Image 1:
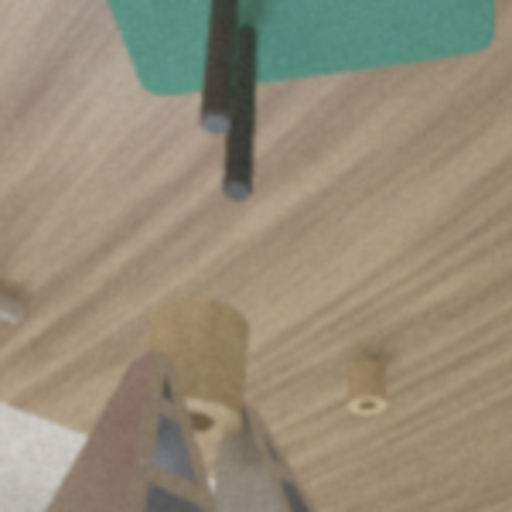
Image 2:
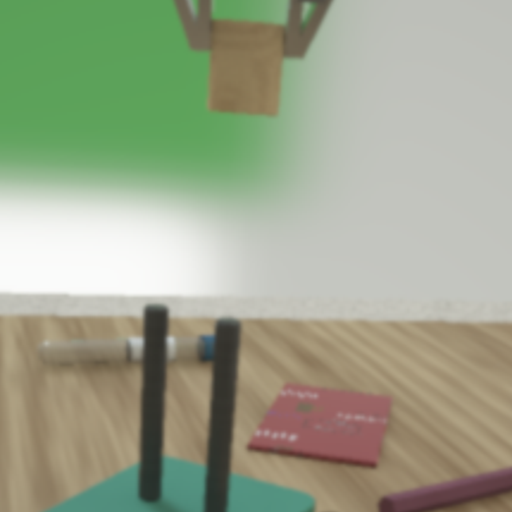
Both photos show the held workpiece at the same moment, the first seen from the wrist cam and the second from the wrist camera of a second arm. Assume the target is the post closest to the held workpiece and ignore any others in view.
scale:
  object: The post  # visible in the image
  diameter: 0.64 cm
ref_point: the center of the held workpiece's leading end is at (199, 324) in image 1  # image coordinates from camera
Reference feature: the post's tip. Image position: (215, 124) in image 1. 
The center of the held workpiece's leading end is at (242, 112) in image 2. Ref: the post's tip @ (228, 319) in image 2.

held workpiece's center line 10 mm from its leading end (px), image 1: (193, 380)
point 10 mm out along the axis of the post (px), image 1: (212, 163)
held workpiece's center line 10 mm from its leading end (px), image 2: (246, 61)
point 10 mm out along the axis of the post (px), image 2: (231, 276)
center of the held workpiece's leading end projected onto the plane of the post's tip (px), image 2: (228, 320)
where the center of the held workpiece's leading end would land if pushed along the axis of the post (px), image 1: (217, 123)
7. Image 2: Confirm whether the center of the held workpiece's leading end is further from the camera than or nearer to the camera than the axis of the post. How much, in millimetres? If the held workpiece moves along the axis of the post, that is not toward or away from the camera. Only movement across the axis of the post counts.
0.6 mm nearer
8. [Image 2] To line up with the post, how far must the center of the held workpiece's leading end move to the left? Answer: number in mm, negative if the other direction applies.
0.0
